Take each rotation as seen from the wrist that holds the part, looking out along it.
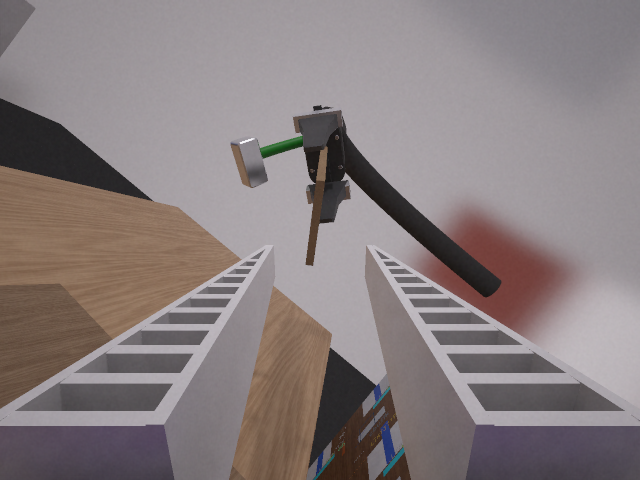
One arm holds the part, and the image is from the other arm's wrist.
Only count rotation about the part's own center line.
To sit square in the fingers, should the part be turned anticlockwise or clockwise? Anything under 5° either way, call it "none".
clockwise
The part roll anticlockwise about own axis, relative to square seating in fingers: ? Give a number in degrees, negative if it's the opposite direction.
16
